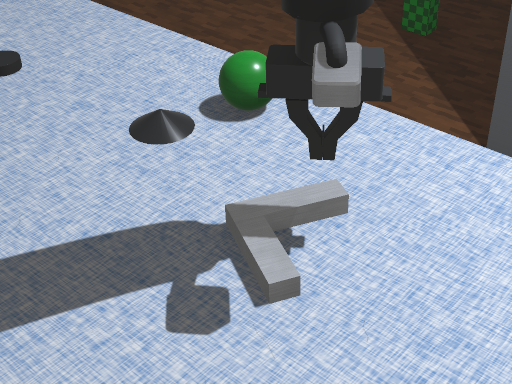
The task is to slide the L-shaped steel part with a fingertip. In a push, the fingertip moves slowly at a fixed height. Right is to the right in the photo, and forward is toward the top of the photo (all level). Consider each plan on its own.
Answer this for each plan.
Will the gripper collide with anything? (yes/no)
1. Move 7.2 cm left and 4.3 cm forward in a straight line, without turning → no
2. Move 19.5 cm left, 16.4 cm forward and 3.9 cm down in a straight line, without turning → no
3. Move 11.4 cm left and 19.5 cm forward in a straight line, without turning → no
